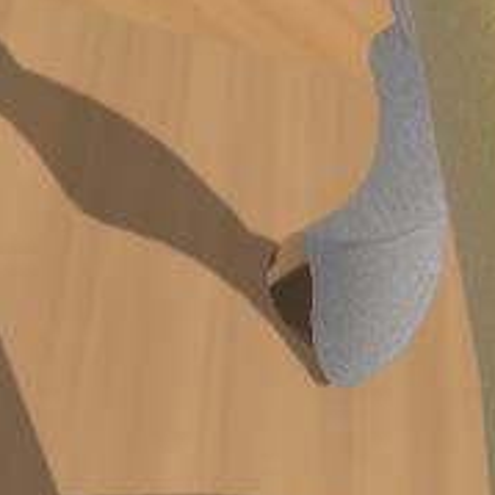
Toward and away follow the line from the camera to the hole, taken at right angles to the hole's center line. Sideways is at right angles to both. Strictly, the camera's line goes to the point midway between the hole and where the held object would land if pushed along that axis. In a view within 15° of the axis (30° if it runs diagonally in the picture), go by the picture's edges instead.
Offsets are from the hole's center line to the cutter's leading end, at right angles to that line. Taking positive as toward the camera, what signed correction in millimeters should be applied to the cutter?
-2.8 mm
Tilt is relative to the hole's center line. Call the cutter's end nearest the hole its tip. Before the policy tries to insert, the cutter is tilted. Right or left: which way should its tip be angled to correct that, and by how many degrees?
Left, 2 degrees
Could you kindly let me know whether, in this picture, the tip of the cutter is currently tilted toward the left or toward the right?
The tip is tilted toward the right.
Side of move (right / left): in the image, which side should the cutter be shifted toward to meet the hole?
Left
